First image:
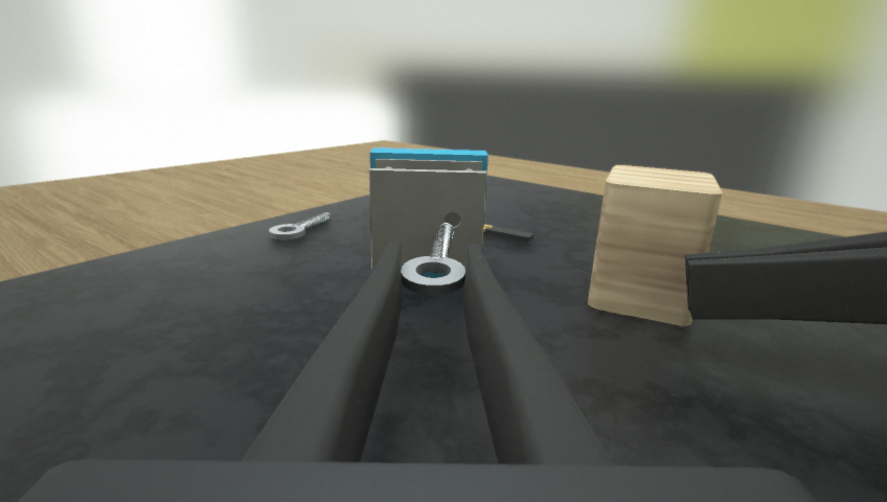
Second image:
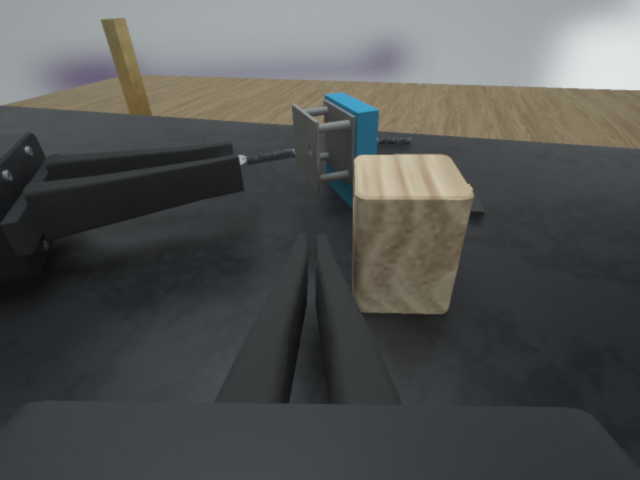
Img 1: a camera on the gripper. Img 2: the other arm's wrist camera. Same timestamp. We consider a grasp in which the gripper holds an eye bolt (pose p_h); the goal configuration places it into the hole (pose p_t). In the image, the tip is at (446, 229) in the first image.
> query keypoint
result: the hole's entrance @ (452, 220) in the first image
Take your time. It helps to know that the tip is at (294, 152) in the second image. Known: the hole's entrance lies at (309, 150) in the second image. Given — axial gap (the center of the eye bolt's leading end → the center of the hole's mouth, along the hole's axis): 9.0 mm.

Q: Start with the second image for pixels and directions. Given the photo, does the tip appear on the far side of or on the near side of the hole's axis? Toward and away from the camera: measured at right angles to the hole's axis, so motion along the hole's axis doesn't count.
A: Far side
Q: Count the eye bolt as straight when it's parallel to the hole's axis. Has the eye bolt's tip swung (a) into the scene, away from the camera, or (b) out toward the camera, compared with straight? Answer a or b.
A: b
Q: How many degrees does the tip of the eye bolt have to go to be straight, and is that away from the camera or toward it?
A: 8.0°, away from the camera
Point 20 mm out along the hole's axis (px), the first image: (454, 236)
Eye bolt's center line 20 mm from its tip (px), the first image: (439, 251)
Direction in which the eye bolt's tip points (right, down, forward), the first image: [0.11, -0.41, 0.90]
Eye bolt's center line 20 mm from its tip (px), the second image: (260, 159)
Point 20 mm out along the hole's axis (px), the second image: (277, 155)
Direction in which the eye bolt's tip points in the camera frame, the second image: [0.97, -0.21, 0.14]
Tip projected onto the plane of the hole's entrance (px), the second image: (308, 150)
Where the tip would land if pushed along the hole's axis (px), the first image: (445, 222)
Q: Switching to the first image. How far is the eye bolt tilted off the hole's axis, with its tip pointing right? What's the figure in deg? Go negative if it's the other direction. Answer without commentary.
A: 7.4
